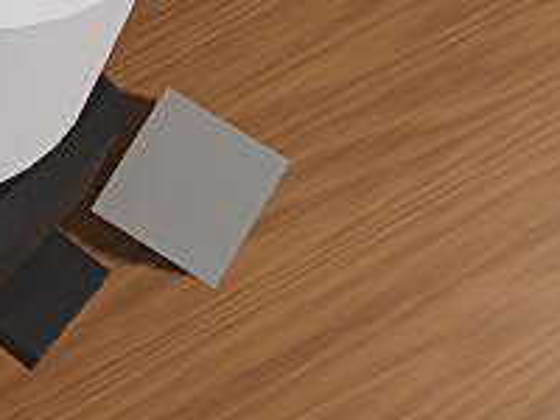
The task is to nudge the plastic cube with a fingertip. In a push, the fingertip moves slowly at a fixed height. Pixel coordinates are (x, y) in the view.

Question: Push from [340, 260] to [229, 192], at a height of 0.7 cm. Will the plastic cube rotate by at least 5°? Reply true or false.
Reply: true

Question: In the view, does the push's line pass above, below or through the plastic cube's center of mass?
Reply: Above it
